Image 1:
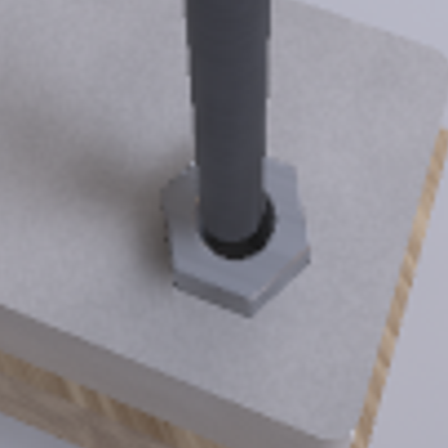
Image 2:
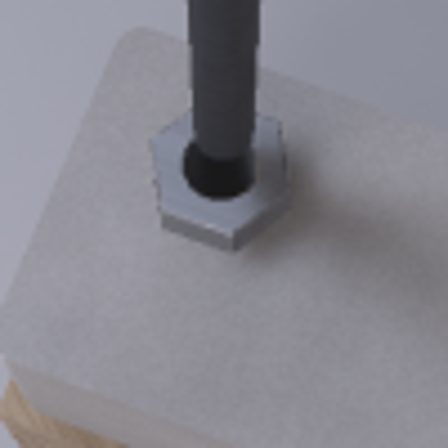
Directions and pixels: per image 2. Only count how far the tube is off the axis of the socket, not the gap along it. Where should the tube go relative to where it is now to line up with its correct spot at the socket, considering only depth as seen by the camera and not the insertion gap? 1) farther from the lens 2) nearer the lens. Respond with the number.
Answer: 2
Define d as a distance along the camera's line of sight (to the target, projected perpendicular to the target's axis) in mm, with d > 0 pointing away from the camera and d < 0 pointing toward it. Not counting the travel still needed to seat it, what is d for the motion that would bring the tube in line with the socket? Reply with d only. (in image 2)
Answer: -1
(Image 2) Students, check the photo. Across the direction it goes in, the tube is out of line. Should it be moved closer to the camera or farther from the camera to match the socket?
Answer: Closer
